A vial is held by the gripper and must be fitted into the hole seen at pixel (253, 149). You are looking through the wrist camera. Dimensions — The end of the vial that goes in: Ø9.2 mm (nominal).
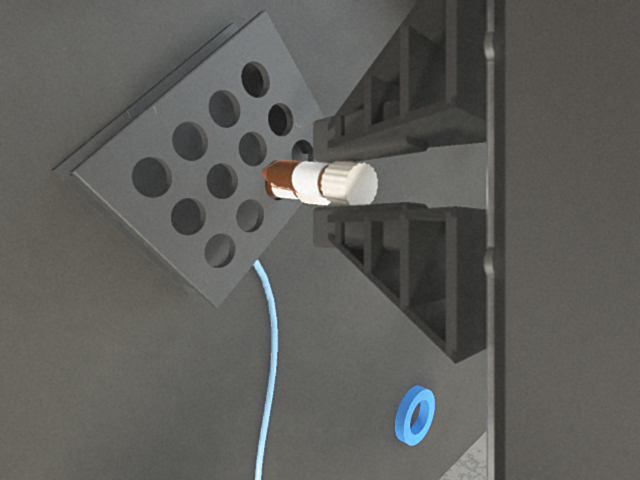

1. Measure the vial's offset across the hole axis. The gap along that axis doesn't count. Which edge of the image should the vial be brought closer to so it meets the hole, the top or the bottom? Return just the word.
top

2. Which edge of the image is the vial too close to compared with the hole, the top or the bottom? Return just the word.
bottom

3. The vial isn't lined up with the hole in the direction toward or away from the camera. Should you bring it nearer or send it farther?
Farther

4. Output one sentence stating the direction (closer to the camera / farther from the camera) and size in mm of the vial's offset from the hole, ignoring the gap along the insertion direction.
The vial is 4 mm closer to the camera.

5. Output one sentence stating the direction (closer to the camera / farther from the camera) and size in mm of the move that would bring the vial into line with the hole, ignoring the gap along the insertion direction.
Move it 4 mm farther from the camera.

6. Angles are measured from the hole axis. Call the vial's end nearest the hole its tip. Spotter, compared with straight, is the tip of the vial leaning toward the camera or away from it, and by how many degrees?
Away from the camera, 5°

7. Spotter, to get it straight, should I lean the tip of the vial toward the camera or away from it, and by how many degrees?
Toward the camera, 5°

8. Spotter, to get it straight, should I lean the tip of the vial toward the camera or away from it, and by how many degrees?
Toward the camera, 5°

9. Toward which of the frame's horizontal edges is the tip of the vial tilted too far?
Toward the top edge

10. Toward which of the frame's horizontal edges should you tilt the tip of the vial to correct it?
Toward the bottom edge
